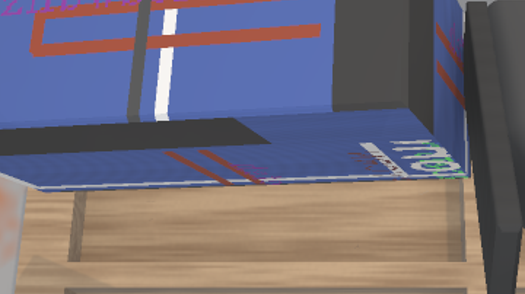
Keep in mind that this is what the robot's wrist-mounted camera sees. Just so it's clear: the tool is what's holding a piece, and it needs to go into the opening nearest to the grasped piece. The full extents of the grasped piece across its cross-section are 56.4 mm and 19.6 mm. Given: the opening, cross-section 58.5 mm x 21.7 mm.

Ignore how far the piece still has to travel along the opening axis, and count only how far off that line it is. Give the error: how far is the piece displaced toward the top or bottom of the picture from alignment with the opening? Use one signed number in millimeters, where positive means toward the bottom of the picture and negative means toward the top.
-4.0 mm
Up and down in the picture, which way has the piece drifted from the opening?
Up
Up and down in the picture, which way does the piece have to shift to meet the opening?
Down
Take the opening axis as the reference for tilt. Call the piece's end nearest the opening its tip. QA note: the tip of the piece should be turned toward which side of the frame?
Left
